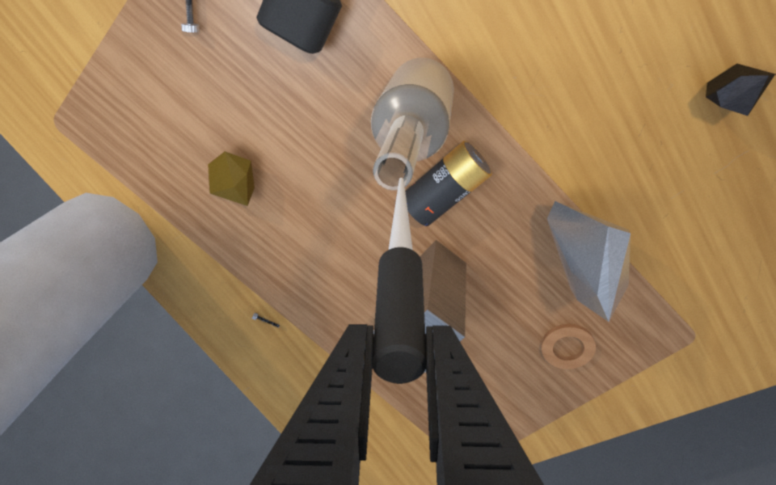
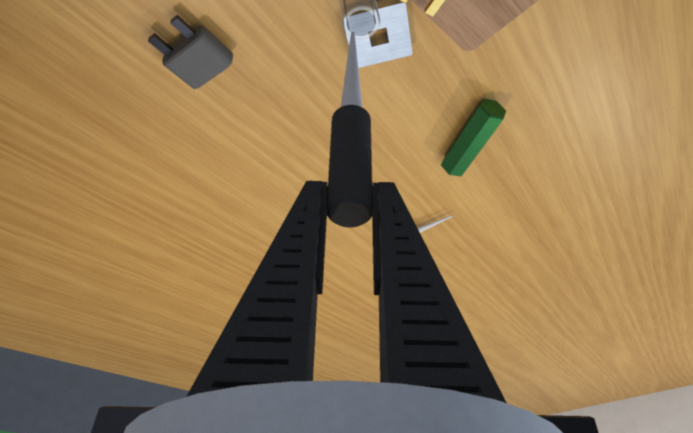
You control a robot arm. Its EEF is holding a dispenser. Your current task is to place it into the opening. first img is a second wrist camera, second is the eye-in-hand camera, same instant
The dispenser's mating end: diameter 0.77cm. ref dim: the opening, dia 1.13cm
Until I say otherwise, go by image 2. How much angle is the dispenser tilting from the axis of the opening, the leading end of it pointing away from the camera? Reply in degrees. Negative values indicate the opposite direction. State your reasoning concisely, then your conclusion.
Leading end at (352, 33)
50 mm back along its center line: (351, 117)
If it were straight, that would be at (367, 128)
The difference has a component of 13.2 px toward the camera
At about 2.27 px/mm, that's 13.2 / 2.27 = 5.8 mm
Its back end leans asin(5.8 / 50) = 7° that way, so its leading end points away from the camera
=> 7

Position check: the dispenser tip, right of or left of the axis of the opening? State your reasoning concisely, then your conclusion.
Leading end at (352, 33), opening at (361, 23)
Gap along the axis ≈ 6.5 mm
Pushed straight in, it lands at (351, 23)
Its miss has a component of 10.0 px left
Scale that way ≈ 2.61 px/mm
Offset = 10.0 / 2.61 = 3.8 mm
=> left

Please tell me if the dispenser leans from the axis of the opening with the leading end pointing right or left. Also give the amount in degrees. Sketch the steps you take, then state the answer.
Leading end at (352, 33)
50 mm back along its center line: (351, 117)
If it were straight, that would be at (367, 128)
The difference has a component of 14.0 px left
At about 3.17 px/mm, that's 14.0 / 3.17 = 4.4 mm
Its back end leans asin(4.4 / 50) = 5° that way, so its leading end points right
=> right, 5°

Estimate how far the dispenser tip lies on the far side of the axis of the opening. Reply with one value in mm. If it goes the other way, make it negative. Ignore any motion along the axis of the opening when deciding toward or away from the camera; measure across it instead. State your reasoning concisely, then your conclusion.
Image 2: leading end at (352, 33), opening at (361, 23)
Image 1: leading end at (401, 179), opening at (392, 172)
Let g be the gap along the axis, d the offset away from image 2's camera, and s the offset to the right in image 2
s ≈ -3.9 mm
In image 2 it looks 2.9 mm out along the axis: 0.57 g + 0.82 d + 0.01 s = 2.9
In image 1 it looks 1.4 mm out along the axis: 0.37 g - 0.82 d + 0.43 s = 1.4
Solving: g = 6.4 mm, d = -0.9 mm
=> -0.9
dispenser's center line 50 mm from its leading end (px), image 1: (400, 261)
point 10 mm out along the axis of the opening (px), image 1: (389, 182)
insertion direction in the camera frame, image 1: [0.13, -0.46, 0.88]
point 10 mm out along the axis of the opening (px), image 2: (364, 39)
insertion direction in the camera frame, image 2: [-0.09, -0.82, 0.57]
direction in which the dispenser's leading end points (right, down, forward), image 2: [0.02, -0.76, 0.65]
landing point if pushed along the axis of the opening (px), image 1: (403, 173)

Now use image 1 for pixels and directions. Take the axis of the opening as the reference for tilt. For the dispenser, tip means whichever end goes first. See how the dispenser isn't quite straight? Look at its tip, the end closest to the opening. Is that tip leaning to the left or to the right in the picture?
Left

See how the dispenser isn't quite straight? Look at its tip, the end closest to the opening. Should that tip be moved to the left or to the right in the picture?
Right
